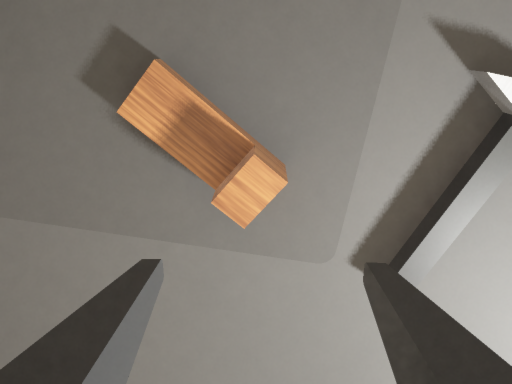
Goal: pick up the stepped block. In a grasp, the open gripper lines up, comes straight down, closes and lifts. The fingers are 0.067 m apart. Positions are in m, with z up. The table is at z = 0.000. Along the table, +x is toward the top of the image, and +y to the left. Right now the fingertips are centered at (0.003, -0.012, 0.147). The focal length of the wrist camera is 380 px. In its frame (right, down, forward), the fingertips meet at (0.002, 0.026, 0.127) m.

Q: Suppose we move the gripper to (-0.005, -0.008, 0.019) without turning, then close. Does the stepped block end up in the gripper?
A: Yes
